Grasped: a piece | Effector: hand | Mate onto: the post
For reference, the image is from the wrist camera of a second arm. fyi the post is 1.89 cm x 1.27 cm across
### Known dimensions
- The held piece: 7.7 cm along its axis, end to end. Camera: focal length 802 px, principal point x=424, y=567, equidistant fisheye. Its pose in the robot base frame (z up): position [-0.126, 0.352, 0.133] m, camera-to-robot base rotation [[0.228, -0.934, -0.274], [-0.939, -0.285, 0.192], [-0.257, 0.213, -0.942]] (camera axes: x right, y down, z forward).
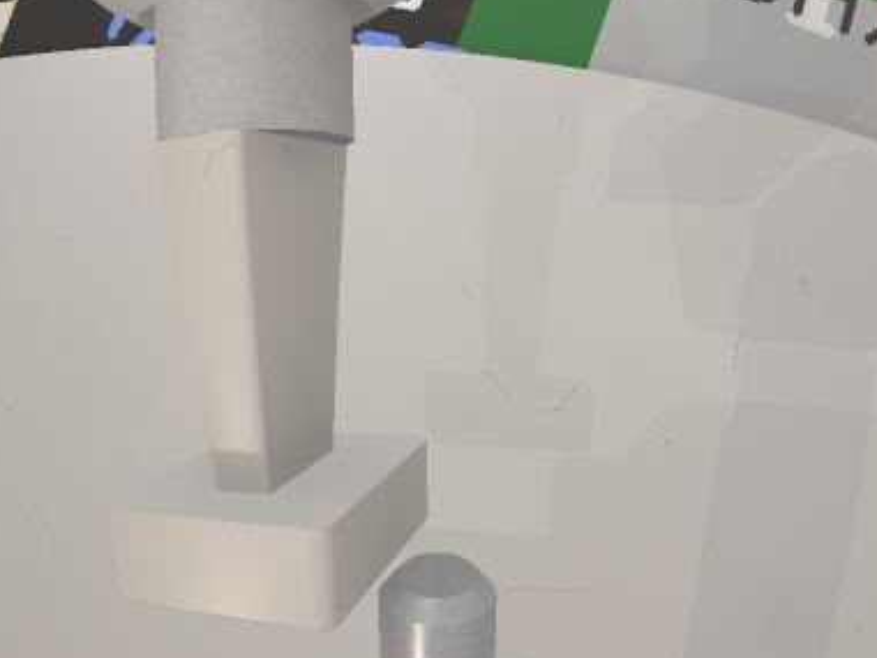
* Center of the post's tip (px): x=437, y=573
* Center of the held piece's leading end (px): x=286, y=554
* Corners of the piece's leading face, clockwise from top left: x=117, y=601, x=255, y=499, x=431, y=515, x=333, y=635
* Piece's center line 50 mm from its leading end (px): x=258, y=69
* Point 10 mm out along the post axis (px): x=436, y=480
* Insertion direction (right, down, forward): [0.01, 0.95, 0.32]
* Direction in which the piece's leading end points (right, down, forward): [0.02, 0.91, 0.42]
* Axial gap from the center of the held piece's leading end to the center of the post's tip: 2 mm
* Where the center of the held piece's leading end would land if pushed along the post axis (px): x=287, y=571
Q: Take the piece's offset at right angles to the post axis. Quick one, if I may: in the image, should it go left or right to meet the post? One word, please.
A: right
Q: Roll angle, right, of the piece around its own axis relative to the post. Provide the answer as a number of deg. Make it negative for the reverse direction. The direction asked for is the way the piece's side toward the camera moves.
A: -16
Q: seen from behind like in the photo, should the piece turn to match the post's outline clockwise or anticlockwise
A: anticlockwise
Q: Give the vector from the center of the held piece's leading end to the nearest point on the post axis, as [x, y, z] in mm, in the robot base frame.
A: [3.8, -15.5, -3.0]
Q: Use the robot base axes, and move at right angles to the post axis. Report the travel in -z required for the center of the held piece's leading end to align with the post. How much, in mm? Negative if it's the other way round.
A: 3
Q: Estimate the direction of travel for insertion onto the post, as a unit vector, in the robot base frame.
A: [-0.97, -0.22, -0.10]
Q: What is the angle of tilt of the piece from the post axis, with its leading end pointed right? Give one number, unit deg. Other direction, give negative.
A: 1
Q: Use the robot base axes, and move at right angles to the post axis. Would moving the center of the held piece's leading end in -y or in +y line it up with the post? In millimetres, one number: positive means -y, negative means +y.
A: 15
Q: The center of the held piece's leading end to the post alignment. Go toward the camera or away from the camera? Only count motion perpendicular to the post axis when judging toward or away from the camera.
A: Toward
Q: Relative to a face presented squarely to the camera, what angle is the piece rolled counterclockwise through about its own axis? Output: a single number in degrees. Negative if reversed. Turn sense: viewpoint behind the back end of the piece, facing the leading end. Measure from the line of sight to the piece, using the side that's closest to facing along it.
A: -28
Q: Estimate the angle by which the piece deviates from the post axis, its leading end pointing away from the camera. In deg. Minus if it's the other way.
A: 6
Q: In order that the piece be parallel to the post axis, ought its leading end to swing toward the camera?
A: Yes
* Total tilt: 6°
